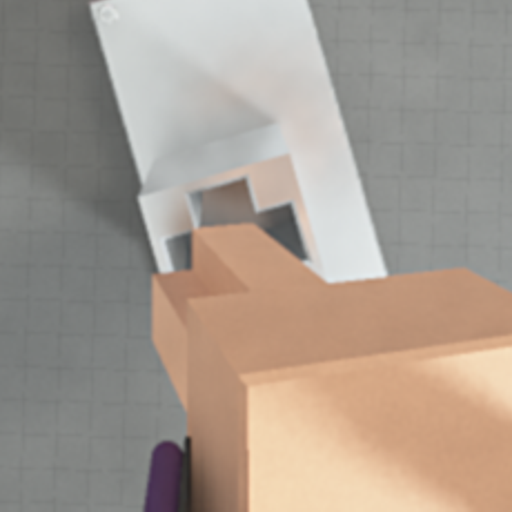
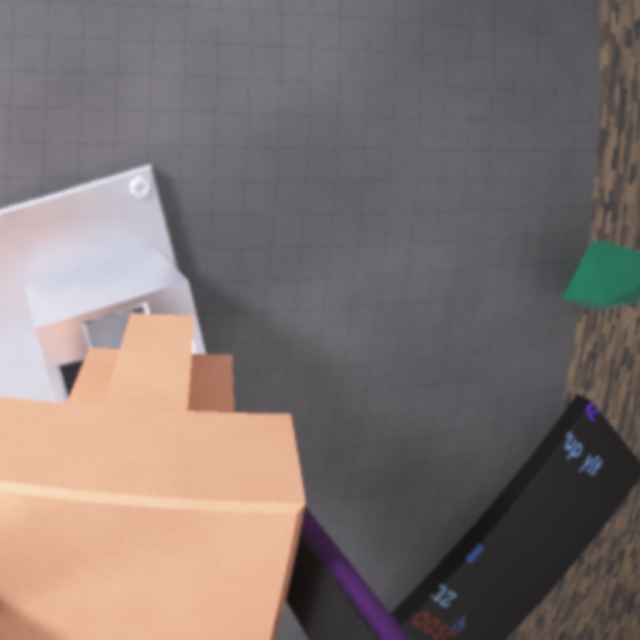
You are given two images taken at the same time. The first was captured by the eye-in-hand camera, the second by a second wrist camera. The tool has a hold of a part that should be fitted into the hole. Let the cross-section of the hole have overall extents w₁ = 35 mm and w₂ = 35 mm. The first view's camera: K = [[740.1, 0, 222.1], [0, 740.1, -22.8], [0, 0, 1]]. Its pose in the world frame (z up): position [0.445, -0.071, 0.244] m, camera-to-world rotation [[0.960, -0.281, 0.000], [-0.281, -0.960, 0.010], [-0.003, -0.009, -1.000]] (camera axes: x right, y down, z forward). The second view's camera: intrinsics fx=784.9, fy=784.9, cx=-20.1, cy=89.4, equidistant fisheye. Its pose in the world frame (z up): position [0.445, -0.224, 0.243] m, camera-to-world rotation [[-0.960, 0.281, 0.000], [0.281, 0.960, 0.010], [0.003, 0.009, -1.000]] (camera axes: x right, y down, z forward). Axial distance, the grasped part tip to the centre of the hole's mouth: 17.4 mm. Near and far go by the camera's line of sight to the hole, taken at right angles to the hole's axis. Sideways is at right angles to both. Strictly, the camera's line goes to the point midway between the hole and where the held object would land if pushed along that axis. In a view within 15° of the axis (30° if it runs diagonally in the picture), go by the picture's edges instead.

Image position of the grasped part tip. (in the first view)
(223, 298)
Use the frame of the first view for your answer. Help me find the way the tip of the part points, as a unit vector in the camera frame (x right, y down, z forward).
[-0.28, 0.07, 0.96]
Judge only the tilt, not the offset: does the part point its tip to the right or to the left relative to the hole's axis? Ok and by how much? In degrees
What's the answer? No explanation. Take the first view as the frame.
Left, 16 degrees
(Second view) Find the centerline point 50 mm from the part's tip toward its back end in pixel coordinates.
(138, 489)
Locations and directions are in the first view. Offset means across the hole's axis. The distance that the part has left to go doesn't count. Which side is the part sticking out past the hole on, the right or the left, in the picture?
left
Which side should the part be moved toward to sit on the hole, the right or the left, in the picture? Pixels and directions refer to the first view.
right
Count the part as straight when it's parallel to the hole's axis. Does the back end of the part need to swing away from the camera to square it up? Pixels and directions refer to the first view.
Yes
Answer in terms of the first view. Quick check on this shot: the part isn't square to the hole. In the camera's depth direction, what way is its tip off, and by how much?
Away from the camera, 3°
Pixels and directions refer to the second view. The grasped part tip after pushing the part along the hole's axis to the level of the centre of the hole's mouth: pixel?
(144, 356)
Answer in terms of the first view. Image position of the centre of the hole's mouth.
(236, 251)
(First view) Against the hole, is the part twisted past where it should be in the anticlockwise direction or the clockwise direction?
clockwise
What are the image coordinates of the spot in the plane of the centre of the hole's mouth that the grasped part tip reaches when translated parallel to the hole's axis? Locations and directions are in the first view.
(223, 270)
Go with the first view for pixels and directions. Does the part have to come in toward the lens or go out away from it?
in
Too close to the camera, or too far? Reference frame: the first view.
Too far.
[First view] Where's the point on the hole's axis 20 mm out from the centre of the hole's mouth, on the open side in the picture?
(237, 281)
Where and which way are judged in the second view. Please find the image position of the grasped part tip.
(158, 380)
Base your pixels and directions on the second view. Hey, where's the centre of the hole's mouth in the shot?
(131, 375)
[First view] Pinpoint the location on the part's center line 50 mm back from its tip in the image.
(303, 398)
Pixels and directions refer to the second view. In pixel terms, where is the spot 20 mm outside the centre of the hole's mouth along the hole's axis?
(146, 404)
